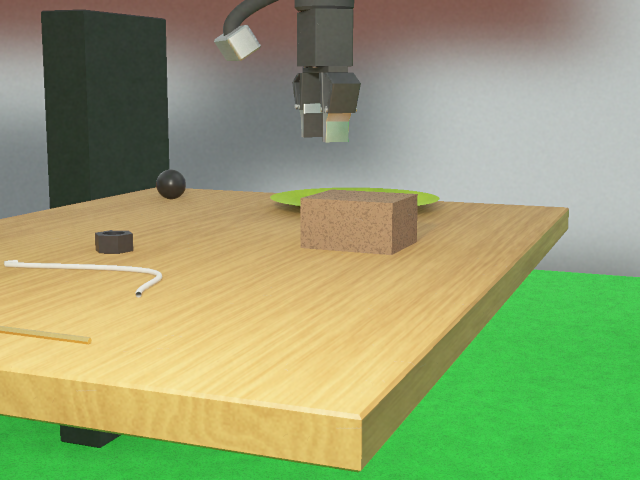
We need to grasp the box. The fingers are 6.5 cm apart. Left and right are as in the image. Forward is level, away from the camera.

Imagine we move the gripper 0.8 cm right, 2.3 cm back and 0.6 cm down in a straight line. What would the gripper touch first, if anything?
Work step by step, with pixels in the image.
Path of the gripper's tip: (323, 139) to (332, 147)
Height above the table: 10.3 cm to 9.7 cm
Nothing is in the way.
Answer: Nothing
